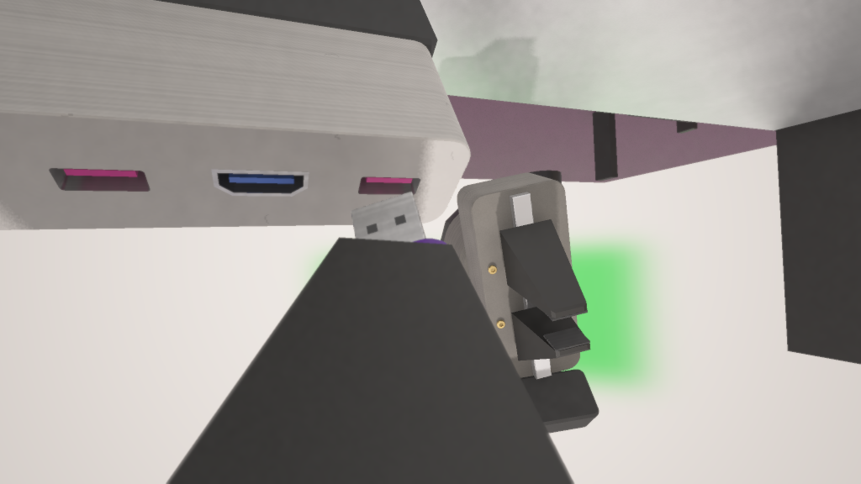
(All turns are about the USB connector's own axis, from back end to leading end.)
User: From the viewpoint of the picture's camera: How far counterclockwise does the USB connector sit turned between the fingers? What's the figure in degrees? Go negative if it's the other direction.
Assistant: 17
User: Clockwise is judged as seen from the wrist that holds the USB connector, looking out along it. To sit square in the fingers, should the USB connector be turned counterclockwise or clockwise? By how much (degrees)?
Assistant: clockwise, 17°
